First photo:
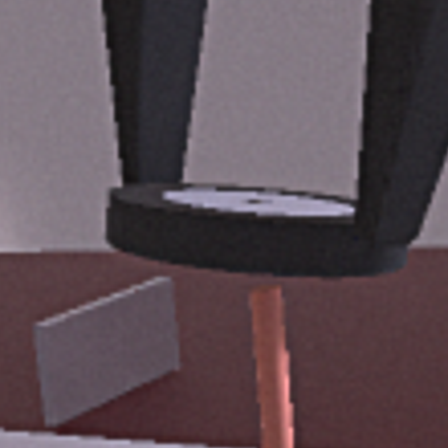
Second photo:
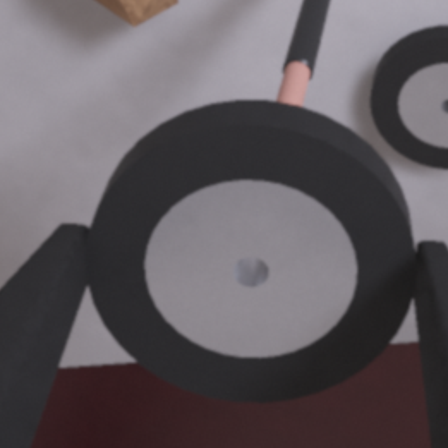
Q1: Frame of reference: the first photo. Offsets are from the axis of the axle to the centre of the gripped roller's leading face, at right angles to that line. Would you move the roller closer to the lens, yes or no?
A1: No
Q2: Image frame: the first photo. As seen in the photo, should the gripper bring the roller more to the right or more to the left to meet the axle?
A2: It should bring it more to the right.
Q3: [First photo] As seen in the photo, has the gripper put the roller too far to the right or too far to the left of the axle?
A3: It has put it too far to the left.
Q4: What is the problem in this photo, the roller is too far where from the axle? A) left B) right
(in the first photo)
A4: A
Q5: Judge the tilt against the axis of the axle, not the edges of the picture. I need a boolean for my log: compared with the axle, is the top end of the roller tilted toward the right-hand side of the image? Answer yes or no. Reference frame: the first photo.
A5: yes
